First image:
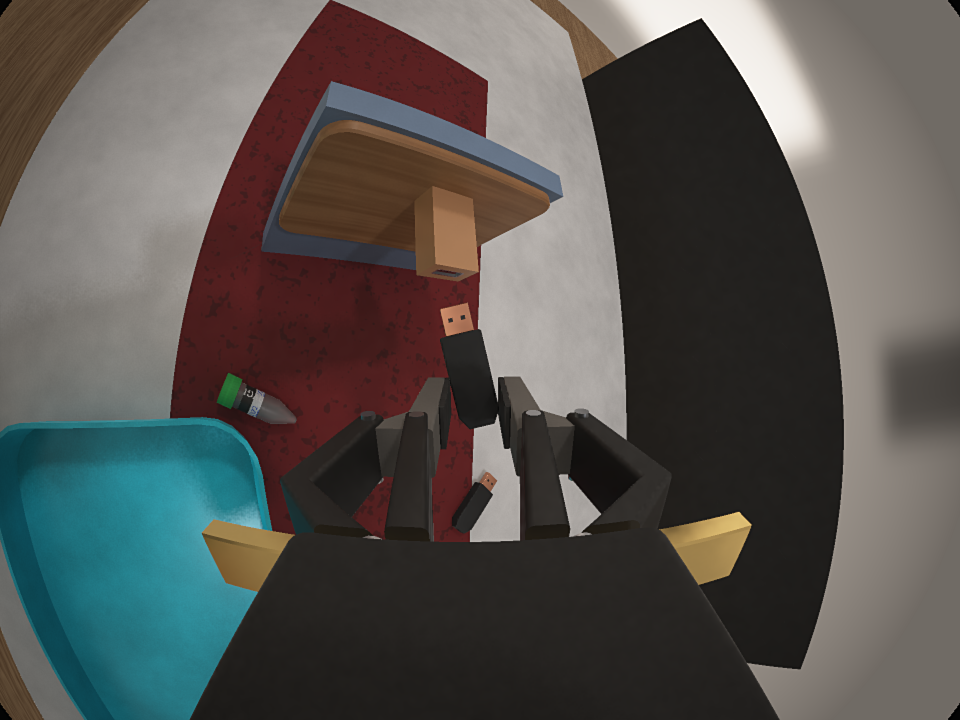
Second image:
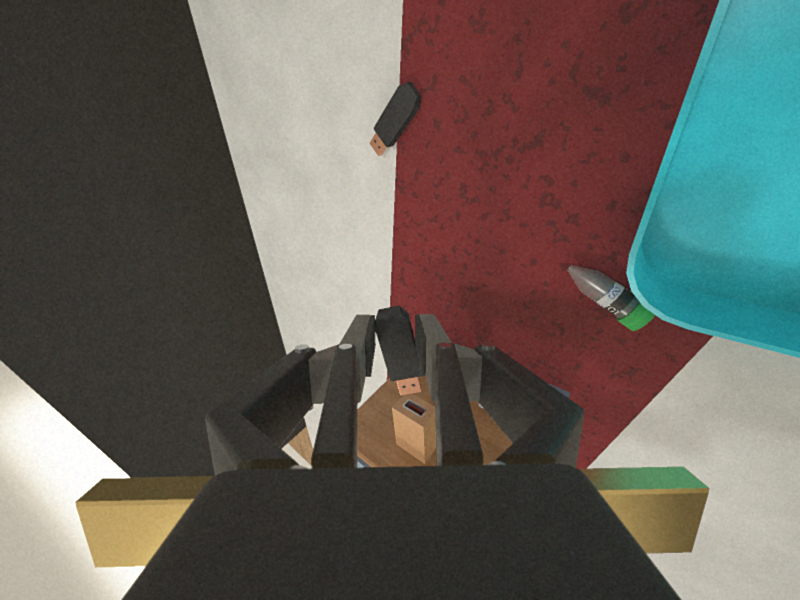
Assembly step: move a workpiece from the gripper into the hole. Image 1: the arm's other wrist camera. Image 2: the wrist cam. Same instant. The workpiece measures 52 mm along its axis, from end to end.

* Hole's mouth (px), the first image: (447, 273)
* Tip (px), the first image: (453, 306)
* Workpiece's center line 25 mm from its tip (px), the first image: (467, 363)
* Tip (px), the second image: (410, 391)
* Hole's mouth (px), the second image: (414, 407)
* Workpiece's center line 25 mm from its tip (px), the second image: (401, 354)
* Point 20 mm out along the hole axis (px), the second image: (413, 384)
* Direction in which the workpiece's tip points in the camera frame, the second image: [0.22, 0.88, 0.41]
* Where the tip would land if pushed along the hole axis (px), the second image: (411, 408)
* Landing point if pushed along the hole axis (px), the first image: (451, 272)
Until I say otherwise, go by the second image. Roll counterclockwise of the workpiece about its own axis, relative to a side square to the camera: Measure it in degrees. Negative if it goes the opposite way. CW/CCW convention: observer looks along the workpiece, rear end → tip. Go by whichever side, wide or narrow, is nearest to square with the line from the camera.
-9
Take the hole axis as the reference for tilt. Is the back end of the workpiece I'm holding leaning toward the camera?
No.
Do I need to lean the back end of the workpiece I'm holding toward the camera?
Yes.
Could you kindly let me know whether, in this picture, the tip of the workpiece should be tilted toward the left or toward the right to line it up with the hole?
The tip should be tilted toward the left.
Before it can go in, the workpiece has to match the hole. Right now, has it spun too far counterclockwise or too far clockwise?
counterclockwise
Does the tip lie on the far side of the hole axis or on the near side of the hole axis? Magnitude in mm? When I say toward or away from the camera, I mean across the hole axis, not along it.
0.2 mm to the near side
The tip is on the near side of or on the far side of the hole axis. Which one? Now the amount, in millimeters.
0.2 mm to the near side
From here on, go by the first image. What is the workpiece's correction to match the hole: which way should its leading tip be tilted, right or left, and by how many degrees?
Right, 9 degrees
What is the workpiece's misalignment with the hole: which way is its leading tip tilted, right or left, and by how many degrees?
Left, 9 degrees
